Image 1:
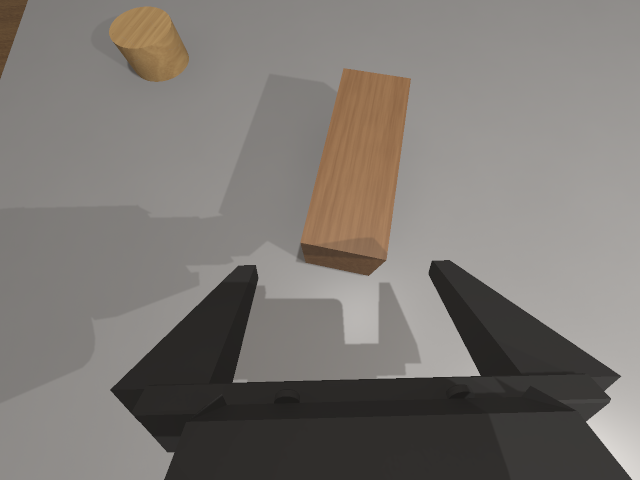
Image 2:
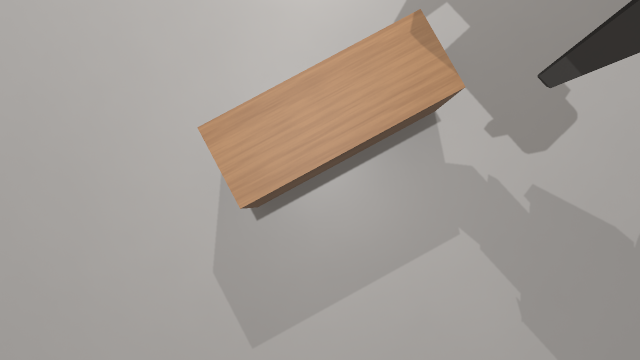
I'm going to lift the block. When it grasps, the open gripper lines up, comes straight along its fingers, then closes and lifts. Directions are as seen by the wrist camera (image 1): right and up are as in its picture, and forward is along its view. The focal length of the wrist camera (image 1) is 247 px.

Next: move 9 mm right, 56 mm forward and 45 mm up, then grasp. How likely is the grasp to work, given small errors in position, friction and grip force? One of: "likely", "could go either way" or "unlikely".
likely

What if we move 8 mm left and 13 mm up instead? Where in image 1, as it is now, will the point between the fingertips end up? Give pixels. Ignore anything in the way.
[323, 237]

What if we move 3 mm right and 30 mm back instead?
[363, 280]

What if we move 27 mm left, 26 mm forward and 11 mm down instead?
[286, 284]

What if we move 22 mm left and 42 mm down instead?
[291, 370]
